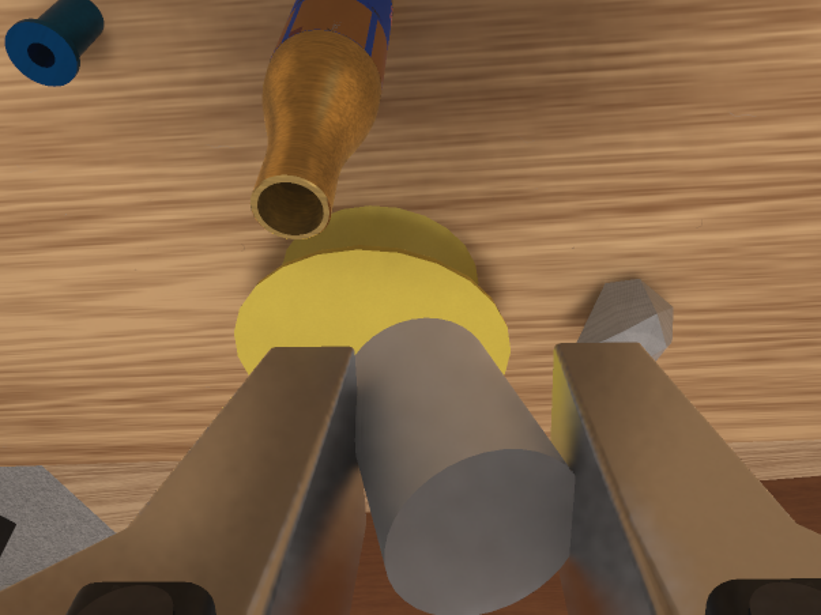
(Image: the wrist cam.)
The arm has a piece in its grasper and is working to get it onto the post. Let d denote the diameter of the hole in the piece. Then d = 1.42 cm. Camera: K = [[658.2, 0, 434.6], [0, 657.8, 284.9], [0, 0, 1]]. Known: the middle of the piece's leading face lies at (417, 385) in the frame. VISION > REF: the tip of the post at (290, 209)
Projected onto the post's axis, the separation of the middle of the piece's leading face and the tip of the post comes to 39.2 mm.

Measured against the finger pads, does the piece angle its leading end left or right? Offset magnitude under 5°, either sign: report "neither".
Left
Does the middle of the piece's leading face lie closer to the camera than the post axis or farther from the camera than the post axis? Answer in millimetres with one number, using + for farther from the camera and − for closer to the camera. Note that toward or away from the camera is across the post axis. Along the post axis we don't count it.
-8
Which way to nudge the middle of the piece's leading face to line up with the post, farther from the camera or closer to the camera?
Farther
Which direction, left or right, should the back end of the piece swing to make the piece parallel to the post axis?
Left
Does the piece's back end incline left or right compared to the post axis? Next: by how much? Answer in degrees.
Right, 11.6°
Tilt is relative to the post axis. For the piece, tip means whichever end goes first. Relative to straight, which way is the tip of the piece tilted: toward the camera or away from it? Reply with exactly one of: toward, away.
away
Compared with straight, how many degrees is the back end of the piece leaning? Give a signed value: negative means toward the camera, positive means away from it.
-22.6°
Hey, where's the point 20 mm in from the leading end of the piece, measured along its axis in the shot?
(471, 500)
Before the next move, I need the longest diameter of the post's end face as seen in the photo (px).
82 px
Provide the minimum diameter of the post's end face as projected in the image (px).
62 px
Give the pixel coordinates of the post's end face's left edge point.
(249, 202)
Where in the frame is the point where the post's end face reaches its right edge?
(330, 216)
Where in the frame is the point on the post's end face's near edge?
(293, 176)
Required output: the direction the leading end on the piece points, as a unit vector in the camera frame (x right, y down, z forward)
[-0.27, -0.39, 0.88]
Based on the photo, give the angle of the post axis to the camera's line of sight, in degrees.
38.8°
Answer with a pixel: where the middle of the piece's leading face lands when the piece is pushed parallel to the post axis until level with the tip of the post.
(424, 191)
